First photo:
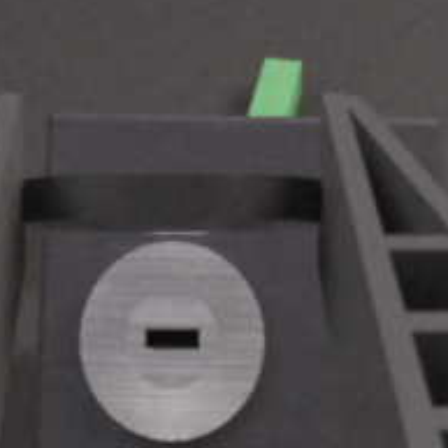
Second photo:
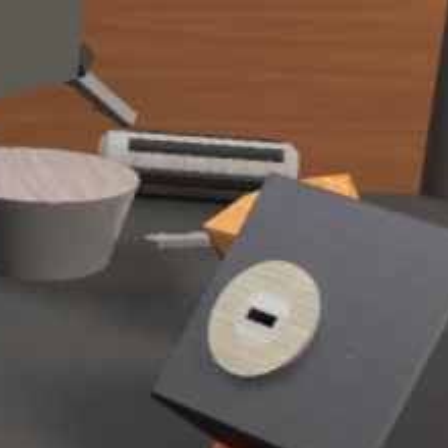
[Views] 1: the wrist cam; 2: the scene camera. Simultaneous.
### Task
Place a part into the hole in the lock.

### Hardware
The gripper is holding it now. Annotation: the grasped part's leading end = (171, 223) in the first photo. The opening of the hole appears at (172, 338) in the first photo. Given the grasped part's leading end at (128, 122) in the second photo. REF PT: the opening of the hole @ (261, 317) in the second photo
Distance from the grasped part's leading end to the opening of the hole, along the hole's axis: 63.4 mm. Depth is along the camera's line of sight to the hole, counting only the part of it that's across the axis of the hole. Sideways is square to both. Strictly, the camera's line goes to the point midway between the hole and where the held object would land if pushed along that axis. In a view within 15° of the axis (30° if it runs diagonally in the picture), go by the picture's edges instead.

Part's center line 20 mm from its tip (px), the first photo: (171, 213)
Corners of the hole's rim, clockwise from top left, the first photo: (144, 327), (199, 328), (199, 349), (144, 348)
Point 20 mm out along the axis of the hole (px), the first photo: (172, 343)
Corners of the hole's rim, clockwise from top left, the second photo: (251, 307), (278, 317), (272, 328), (245, 318)
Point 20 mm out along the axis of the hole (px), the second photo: (213, 279)
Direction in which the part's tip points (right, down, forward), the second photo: [0.55, 0.34, 0.77]
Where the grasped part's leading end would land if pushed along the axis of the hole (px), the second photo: (289, 262)
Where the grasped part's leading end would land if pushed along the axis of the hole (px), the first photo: (171, 241)
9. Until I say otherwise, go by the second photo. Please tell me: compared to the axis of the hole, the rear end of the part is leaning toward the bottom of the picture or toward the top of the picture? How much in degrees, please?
0 degrees
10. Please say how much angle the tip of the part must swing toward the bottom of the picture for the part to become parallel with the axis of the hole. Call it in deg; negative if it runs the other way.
0
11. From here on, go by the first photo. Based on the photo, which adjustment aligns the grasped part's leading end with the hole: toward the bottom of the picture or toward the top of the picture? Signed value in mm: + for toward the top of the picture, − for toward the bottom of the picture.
-13.6
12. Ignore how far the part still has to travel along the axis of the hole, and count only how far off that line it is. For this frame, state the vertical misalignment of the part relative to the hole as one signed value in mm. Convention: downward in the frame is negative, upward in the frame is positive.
+13.6 mm
